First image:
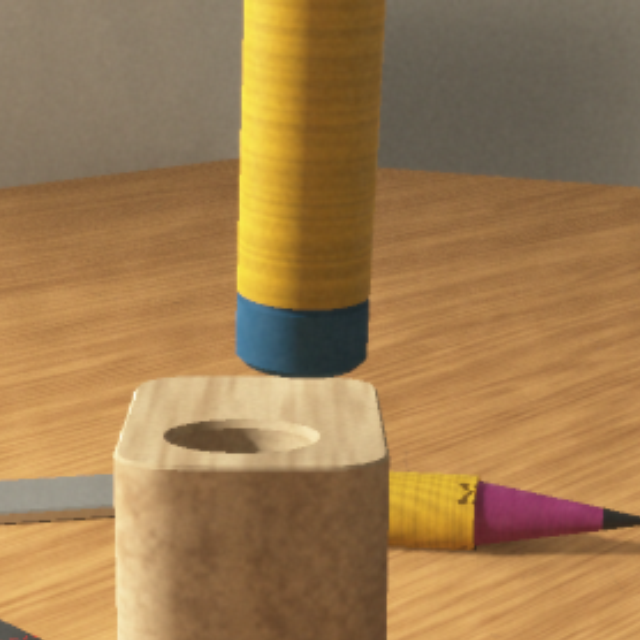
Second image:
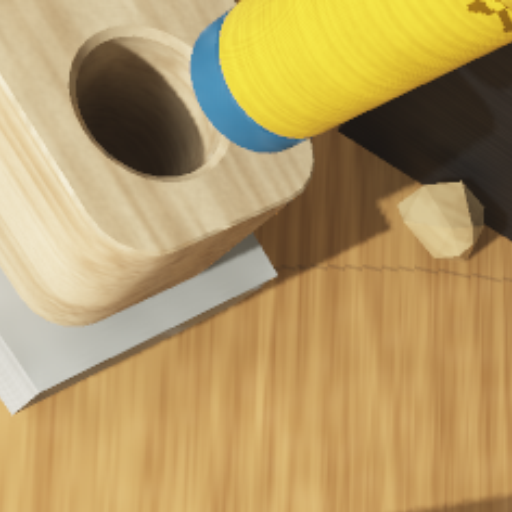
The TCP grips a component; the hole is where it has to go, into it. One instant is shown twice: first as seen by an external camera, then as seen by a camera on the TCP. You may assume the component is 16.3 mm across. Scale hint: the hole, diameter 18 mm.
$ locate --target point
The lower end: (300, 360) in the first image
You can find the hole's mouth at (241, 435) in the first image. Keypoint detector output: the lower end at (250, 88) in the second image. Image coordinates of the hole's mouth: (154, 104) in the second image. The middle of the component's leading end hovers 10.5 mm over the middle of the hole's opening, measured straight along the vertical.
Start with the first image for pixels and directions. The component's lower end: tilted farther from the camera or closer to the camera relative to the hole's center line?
farther
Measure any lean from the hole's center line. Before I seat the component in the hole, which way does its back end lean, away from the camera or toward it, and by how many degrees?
Toward the camera, by 8 degrees.
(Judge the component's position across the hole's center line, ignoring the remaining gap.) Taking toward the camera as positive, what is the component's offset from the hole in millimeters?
4.6 mm
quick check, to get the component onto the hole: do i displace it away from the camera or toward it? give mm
away from the camera, 4.6 mm
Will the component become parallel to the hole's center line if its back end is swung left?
yes
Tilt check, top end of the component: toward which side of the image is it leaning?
Right
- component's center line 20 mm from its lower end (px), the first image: (307, 200)
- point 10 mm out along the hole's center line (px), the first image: (241, 357)
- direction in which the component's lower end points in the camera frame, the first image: [-0.04, 0.89, 0.45]
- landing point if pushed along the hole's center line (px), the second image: (222, 119)
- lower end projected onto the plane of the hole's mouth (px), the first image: (300, 443)
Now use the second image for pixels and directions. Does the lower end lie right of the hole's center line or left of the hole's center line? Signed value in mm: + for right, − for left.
8.7
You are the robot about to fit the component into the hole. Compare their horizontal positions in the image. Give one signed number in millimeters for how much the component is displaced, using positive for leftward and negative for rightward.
-8.7 mm
